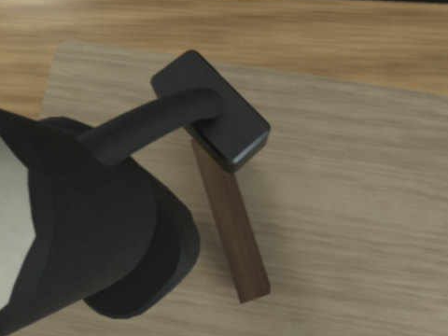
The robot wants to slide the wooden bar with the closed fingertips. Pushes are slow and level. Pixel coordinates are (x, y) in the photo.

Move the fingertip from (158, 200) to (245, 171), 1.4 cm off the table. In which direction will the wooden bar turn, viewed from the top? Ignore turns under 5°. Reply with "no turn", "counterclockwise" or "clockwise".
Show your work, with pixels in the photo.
In the photo, it goes mostly right.
The center of mass is at (231, 214).
The push's line passes above the center of mass.
Pushing right, above the center of mass, turns it clockwise.
Answer: clockwise
